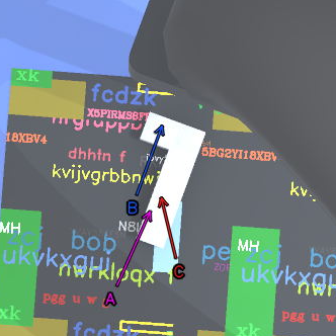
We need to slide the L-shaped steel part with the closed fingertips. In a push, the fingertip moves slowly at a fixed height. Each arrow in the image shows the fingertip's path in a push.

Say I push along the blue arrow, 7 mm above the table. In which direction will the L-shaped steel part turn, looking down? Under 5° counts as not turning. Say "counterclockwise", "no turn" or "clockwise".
clockwise

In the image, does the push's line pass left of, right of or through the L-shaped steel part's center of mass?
Left of it

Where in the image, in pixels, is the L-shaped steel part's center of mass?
(168, 174)

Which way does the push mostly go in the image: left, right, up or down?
up

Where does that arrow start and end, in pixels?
From (136, 194) to (162, 126)
